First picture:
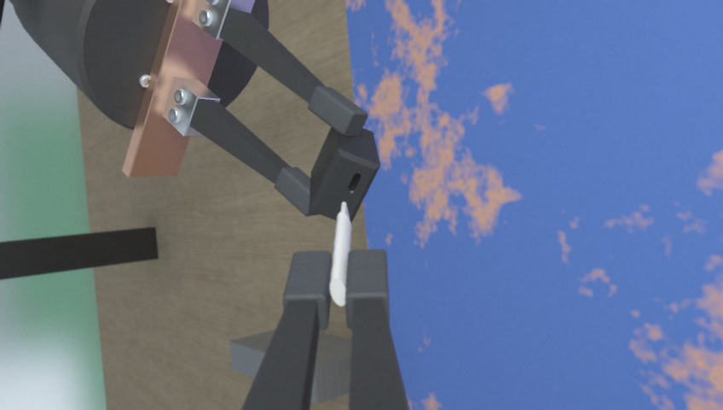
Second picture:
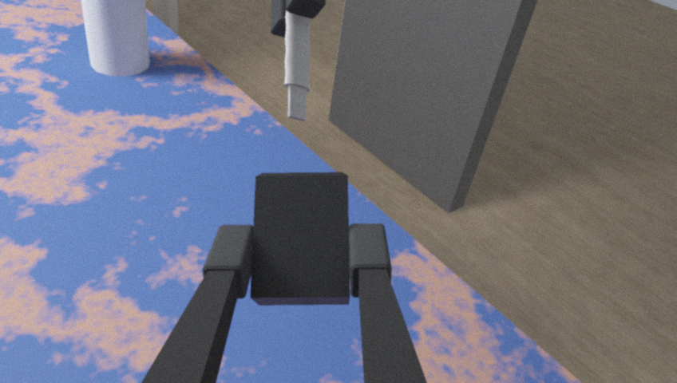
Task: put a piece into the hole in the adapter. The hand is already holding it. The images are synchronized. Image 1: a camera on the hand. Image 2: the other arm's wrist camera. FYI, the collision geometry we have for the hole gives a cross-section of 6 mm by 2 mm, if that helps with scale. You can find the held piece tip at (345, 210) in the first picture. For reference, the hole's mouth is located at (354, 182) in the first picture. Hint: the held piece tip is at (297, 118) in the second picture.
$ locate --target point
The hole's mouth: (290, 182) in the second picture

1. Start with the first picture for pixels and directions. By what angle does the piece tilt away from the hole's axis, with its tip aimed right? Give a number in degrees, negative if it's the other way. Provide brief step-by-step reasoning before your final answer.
Tip at (345, 210)
30 mm back along its center line: (340, 270)
If it were straight, that would be at (350, 273)
The difference has a component of 9.4 px left
At about 4.56 px/mm, that's 9.4 / 4.56 = 2.1 mm
Its tail end leans asin(2.1 / 30) = 4° that way, so its tip points right
Answer: 4
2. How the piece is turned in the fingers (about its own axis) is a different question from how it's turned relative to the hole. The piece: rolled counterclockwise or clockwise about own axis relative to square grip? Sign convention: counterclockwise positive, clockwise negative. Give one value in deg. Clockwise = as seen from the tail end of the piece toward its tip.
9
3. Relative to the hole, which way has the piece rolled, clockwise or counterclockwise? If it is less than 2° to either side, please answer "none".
counterclockwise
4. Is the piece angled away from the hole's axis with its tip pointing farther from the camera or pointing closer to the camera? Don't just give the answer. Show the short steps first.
Tip at (345, 210)
30 mm back along its center line: (340, 270)
If it were straight, that would be at (350, 273)
The difference has a component of 4.4 px closer to the camera
At about 3.81 px/mm, that's 4.4 / 3.81 = 1.2 mm
Its tail end leans asin(1.2 / 30) = 2° that way, so its tip points farther from the camera
Answer: farther
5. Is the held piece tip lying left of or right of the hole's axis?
left
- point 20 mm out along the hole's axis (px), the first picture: (358, 215)
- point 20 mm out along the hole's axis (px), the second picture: (292, 112)
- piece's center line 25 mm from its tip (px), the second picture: (297, 32)
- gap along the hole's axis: 16.5 mm
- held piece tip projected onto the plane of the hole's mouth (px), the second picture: (296, 178)
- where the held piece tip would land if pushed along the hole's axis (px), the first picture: (343, 183)
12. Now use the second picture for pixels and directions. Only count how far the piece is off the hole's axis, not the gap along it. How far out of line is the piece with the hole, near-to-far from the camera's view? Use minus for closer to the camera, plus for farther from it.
-3.0 mm
